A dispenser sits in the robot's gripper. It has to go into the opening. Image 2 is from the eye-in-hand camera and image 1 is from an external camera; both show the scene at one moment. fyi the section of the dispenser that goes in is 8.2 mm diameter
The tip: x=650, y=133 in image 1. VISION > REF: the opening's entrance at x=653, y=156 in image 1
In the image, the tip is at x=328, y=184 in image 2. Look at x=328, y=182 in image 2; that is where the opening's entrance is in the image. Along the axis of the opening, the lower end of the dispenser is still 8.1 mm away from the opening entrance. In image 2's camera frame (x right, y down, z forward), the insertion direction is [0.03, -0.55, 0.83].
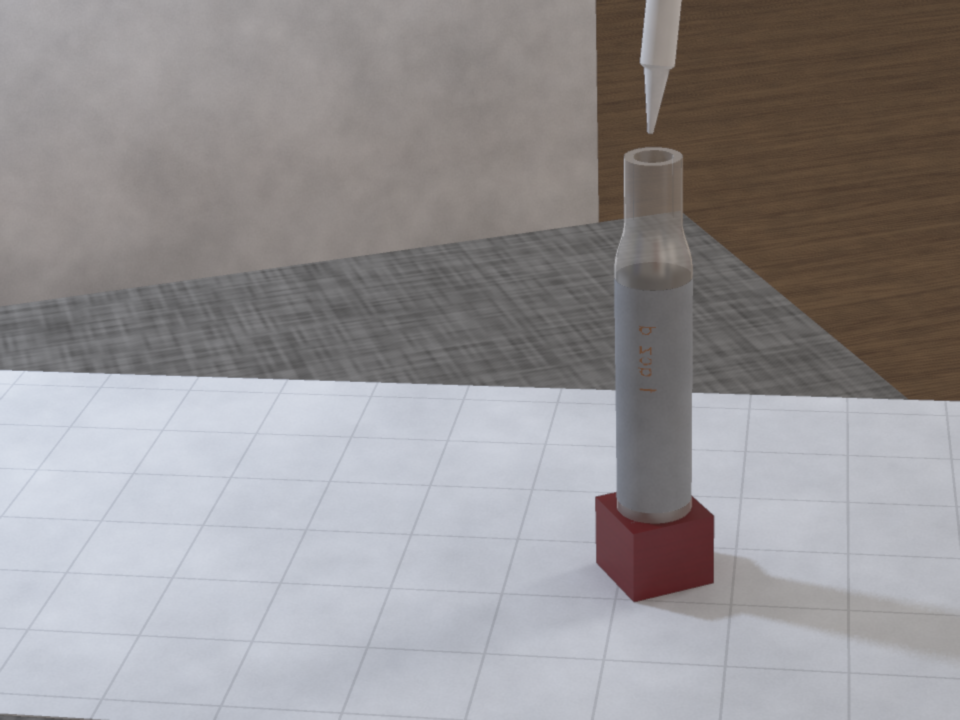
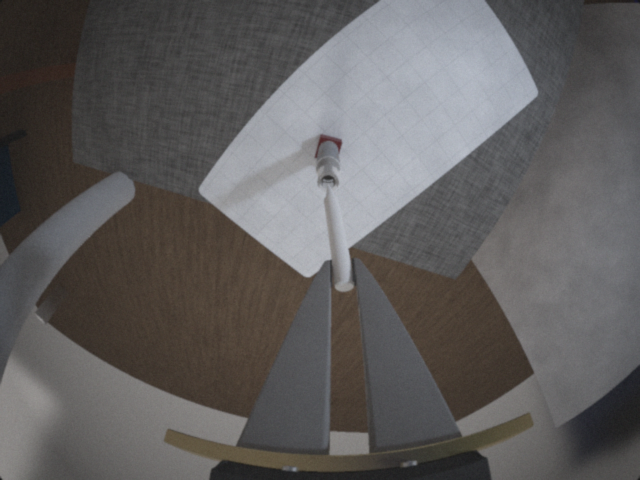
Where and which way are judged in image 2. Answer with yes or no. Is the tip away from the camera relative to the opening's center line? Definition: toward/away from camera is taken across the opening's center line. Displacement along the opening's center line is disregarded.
no
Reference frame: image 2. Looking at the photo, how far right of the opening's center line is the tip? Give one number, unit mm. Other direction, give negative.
0.1
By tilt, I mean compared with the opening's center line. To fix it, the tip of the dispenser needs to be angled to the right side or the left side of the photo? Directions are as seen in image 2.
It needs to be angled to the right side.
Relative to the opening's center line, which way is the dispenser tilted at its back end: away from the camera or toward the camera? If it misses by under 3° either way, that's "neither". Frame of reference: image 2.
away
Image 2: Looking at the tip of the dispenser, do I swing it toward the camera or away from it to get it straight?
Away
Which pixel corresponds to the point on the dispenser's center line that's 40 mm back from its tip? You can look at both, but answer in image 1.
x=663, y=8
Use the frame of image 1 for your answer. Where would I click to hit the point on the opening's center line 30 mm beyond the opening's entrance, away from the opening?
x=652, y=66
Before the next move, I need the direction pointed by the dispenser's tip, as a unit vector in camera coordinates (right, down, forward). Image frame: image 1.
[-0.09, 0.98, 0.19]
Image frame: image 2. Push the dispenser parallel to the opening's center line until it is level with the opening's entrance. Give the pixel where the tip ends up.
x=328, y=181
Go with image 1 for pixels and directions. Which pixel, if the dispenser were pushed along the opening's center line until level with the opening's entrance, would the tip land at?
x=650, y=157
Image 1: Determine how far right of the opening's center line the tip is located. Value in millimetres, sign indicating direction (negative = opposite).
-0.9
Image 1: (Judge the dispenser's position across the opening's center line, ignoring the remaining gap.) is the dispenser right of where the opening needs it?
no
